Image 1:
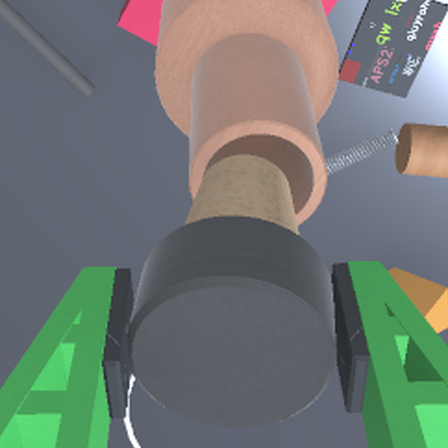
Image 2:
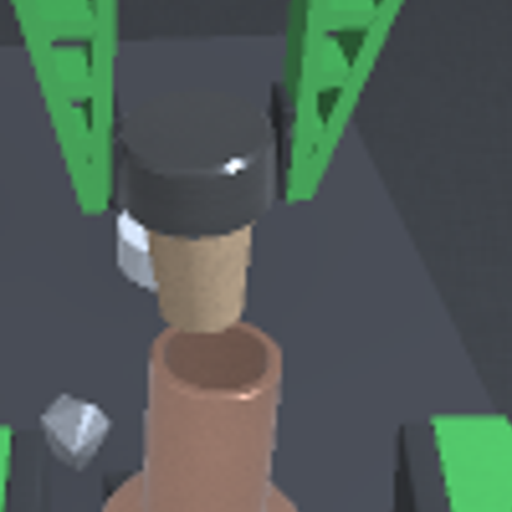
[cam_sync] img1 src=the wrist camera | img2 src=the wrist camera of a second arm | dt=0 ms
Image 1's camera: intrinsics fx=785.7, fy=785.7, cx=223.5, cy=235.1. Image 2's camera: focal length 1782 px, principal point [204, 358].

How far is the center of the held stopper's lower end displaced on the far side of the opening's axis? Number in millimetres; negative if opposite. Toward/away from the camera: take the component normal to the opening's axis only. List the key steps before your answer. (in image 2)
Image 2: tip at [201, 308], opening at [216, 356]
Image 1: tip at [245, 193], opening at [258, 183]
Let g be the gap along the axis, d the offset away from image 2's camera, and s the offset to the right in image 2
s ≈ -3.6 mm
In image 2 it looks 8.8 mm out along the axis: 0.78 g + 0.62 d = 8.8
In image 1 it looks 1.5 mm out along the axis: 0.54 g - 0.79 d + 0.28 s = 1.5
Solving: g = 8.9 mm, d = 2.9 mm
=> 2.9
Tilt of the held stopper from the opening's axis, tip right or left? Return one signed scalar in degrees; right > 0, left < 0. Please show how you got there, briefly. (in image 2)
Tip at [201, 308]
30 mm back along its center line: [196, 176]
If it were straight, that would be at [211, 174]
The difference has a component of 14.9 px left
At about 5.58 px/mm, that's 14.9 / 5.58 = 2.7 mm
Its rear end leans asin(2.7 / 30) = 5° that way, so its tip points right
=> 5
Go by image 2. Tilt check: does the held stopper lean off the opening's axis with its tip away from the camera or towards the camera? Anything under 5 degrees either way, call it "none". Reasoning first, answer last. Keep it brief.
Tip at [201, 308]
30 mm back along its center line: [196, 176]
If it were straight, that would be at [211, 174]
The difference has a component of 2.2 px towards the camera
At about 3.03 px/mm, that's 2.2 / 3.03 = 0.7 mm
Its rear end leans asin(0.7 / 30) = 1° that way, so its tip points away from the camera
=> none
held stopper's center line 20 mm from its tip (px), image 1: [238, 266]
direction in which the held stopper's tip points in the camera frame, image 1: [0.07, -0.59, 0.80]
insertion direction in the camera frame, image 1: [-0.02, -0.59, 0.81]
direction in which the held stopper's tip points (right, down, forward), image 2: [0.03, 0.77, 0.64]
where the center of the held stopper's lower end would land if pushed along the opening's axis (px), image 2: [198, 345]
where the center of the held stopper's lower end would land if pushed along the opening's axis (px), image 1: [242, 166]
